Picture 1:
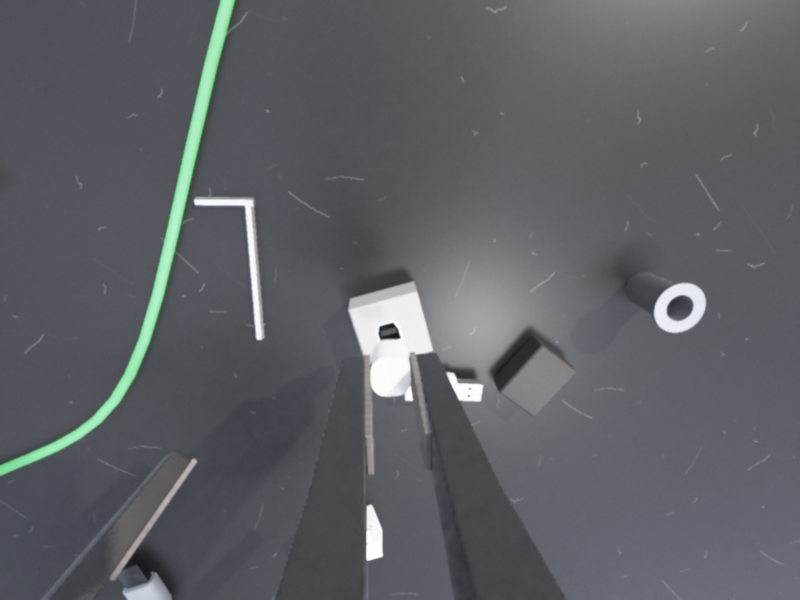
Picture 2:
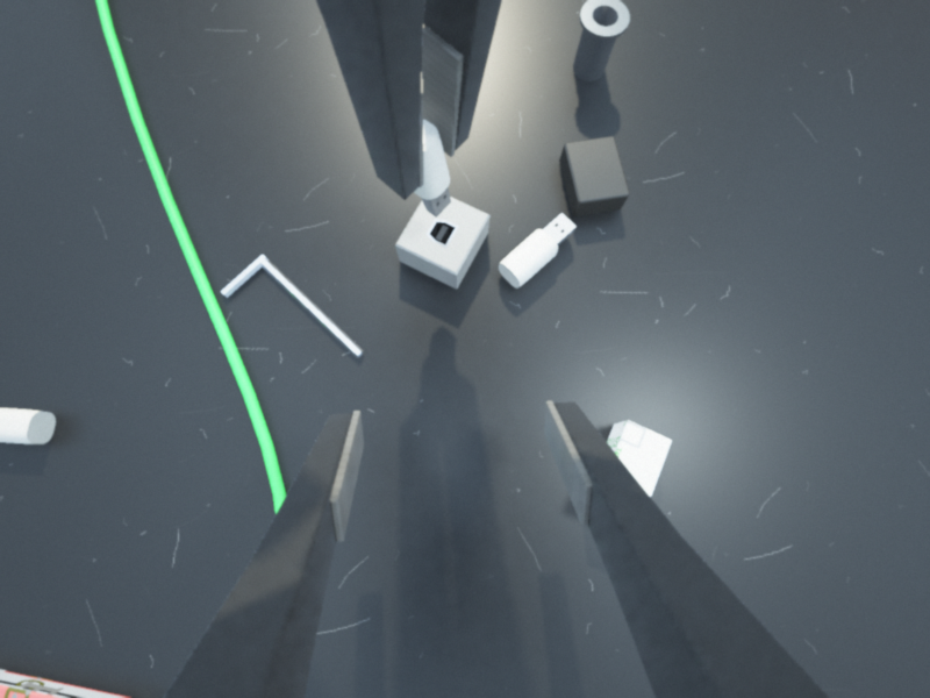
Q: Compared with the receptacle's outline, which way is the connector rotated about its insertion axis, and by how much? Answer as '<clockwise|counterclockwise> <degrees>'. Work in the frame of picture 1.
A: clockwise 14
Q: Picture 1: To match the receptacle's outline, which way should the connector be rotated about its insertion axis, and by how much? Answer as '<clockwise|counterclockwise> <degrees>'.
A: counterclockwise 14
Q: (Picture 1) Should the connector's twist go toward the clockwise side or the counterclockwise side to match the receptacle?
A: counterclockwise
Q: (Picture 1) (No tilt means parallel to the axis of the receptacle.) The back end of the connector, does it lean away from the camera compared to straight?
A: No
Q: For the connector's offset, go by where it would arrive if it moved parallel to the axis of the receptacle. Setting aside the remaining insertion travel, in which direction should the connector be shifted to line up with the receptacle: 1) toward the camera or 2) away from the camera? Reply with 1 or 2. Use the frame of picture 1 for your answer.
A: 2
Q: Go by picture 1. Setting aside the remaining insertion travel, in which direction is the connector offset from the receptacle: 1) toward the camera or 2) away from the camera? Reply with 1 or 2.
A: 1
